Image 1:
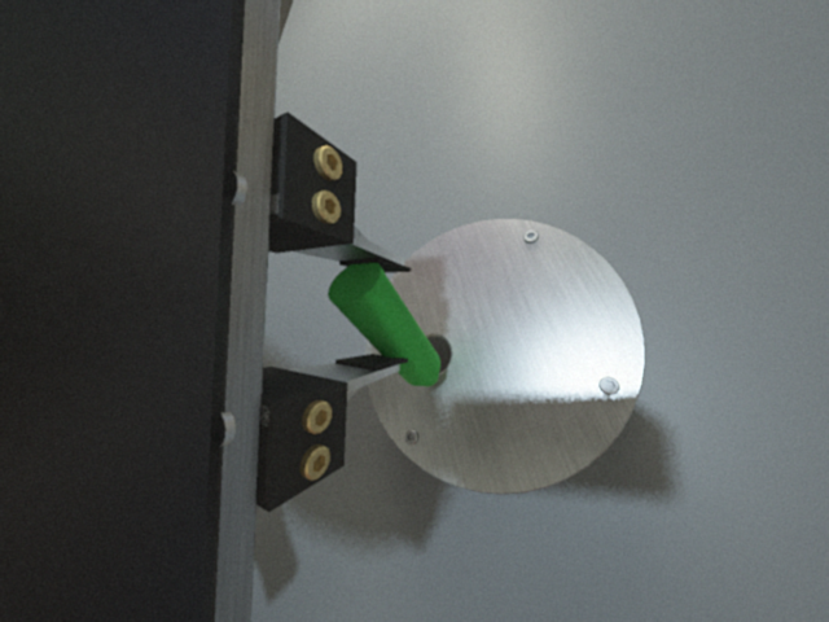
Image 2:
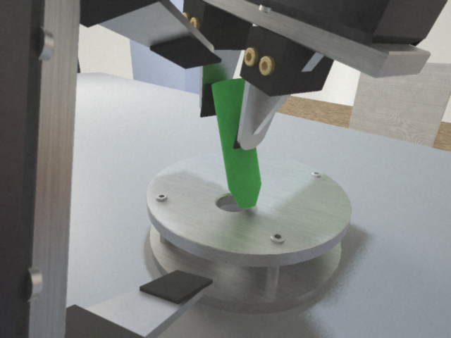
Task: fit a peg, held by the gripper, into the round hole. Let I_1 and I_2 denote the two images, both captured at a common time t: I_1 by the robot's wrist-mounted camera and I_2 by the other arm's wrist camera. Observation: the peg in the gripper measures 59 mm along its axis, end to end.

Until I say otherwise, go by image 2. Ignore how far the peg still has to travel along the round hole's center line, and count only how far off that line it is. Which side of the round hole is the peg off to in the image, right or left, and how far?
Right, 8 mm

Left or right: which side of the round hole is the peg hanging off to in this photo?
right

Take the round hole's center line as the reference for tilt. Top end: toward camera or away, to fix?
toward

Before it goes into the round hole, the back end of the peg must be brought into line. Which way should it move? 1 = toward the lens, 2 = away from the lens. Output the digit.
1

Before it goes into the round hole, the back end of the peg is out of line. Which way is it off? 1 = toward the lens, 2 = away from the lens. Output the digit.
2

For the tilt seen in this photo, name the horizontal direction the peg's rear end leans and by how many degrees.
Left, 12°

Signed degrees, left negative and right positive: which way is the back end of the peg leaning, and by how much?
-12°

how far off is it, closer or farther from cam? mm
closer, 6 mm
